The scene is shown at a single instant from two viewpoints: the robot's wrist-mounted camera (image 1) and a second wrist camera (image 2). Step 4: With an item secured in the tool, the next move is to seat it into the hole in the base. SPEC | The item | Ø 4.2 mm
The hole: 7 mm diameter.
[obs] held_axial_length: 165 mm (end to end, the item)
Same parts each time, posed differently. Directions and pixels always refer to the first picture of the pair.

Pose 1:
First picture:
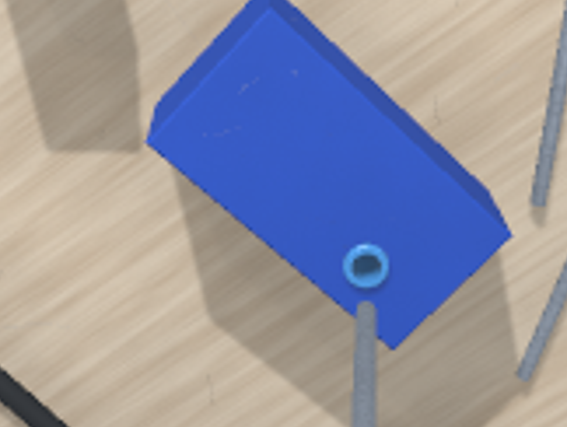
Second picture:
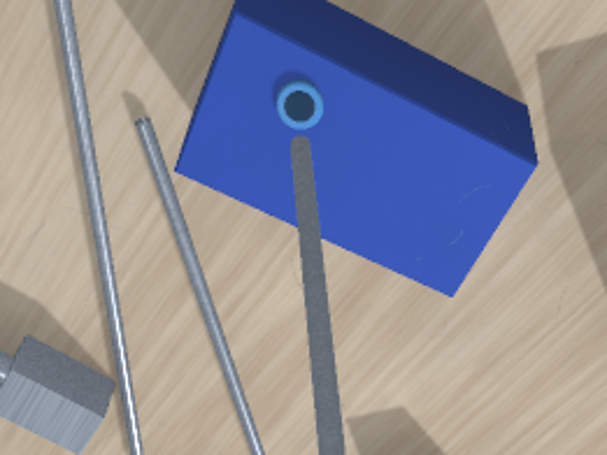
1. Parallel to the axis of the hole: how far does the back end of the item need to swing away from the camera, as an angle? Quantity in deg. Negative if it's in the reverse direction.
7

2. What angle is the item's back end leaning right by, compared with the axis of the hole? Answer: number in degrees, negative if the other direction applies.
-4

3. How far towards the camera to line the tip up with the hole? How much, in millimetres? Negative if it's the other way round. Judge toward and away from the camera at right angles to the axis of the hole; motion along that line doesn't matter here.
0.3

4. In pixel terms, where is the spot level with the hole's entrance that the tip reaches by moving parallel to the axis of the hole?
(357, 270)

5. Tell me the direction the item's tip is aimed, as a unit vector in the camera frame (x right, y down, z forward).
[-0.02, -0.34, 0.94]

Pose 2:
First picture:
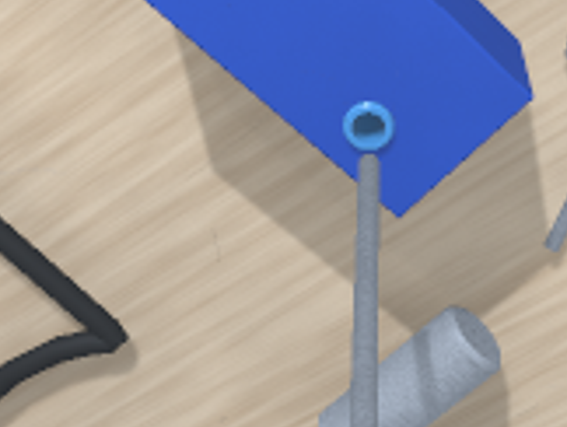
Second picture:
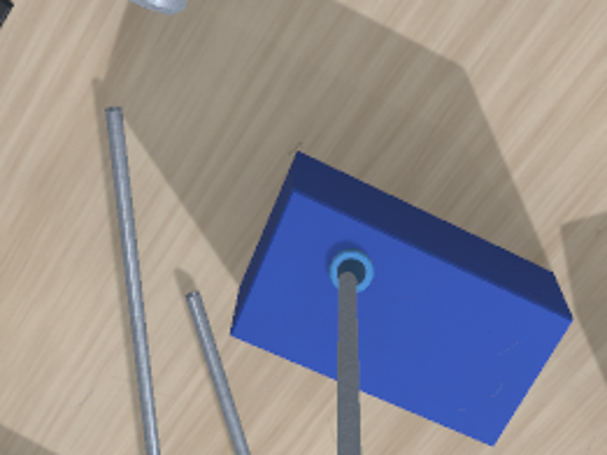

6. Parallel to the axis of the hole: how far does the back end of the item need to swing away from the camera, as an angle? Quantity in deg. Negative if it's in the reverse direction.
0

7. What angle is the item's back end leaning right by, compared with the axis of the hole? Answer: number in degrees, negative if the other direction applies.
0

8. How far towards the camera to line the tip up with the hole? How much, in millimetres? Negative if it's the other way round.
2.4

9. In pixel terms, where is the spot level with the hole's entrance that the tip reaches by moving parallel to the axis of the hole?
(369, 138)

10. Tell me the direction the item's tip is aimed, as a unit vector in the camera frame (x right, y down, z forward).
[-0.01, -0.57, 0.82]

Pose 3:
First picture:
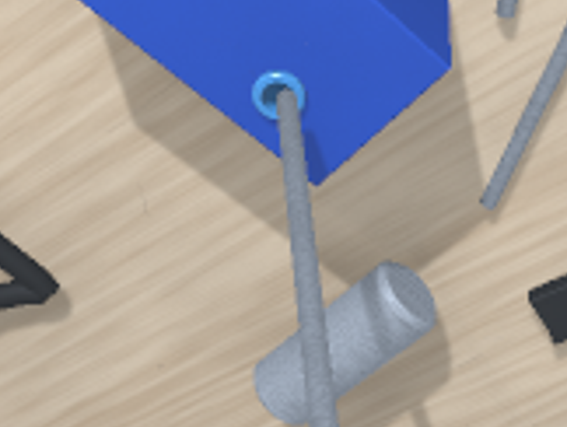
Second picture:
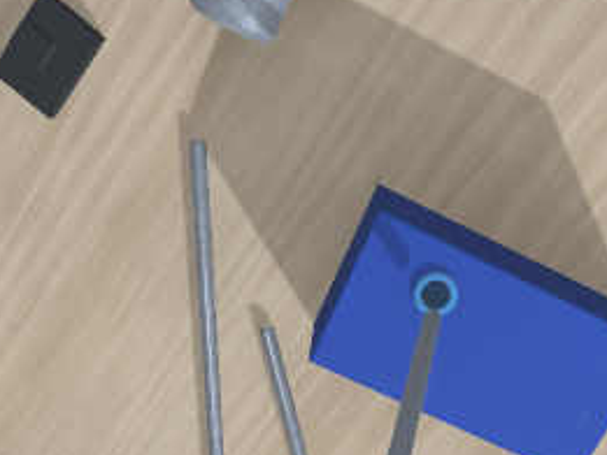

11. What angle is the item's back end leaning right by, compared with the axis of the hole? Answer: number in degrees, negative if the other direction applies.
8

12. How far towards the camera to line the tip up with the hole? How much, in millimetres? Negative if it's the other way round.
-3.6

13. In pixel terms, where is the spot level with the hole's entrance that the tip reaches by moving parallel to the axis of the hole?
(289, 84)

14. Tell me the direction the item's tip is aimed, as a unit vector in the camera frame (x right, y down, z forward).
[-0.12, -0.66, 0.74]

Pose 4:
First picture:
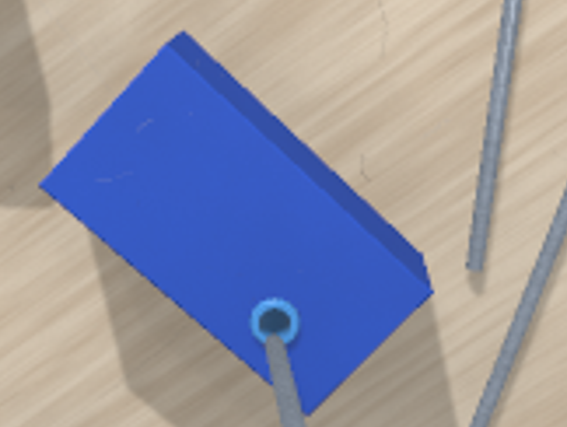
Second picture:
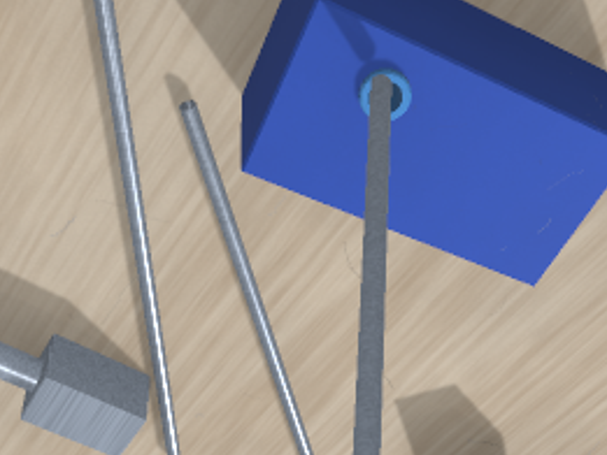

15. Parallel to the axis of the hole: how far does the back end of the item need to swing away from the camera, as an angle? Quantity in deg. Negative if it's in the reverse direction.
3

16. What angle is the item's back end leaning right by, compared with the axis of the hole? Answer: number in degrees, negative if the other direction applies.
6

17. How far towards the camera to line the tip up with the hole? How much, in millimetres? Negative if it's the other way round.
3.9

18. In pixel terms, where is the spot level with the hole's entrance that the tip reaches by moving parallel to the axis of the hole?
(274, 341)

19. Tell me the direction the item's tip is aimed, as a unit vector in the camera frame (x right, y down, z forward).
[-0.16, -0.29, 0.94]

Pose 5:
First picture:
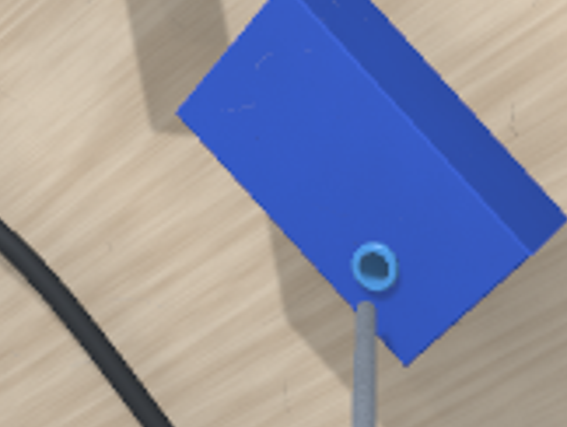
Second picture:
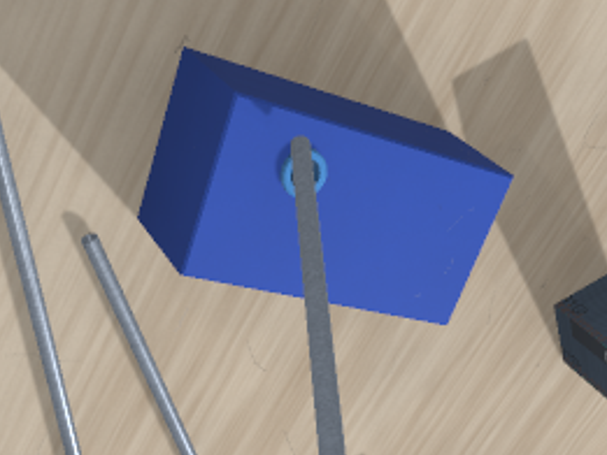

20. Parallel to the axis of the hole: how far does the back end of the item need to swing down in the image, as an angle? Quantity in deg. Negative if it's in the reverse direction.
0

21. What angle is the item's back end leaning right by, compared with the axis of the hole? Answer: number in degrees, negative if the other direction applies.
22

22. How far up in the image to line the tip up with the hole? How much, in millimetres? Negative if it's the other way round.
8.5

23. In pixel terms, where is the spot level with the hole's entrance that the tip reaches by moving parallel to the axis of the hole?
(372, 305)

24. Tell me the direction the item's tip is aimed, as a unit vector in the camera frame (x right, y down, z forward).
[-0.02, -0.34, 0.94]
